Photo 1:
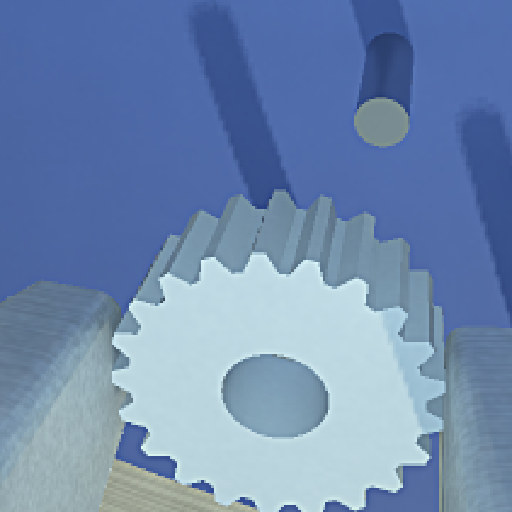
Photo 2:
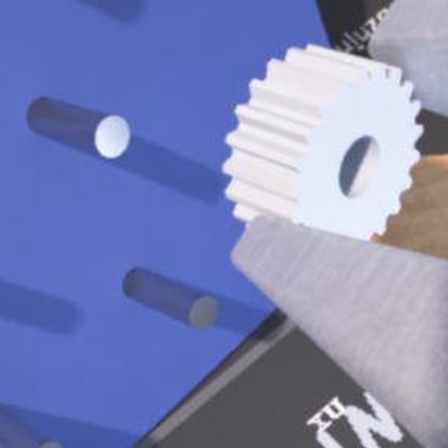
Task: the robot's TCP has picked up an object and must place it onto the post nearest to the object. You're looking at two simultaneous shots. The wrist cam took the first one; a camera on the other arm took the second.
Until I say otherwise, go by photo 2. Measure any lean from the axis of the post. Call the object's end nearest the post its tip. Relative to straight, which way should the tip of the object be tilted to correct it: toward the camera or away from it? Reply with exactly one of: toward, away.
away
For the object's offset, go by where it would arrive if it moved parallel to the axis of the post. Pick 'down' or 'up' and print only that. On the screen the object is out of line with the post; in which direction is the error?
up
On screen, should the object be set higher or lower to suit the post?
lower
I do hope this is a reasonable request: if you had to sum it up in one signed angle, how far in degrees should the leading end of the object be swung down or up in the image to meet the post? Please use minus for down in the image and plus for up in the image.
-3°
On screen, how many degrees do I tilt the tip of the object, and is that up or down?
3°, down
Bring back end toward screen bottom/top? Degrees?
Toward screen top, 3°
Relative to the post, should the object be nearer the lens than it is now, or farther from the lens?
Nearer
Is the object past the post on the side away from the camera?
Yes
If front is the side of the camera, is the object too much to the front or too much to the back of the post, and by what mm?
Too much to the back, 1 mm.
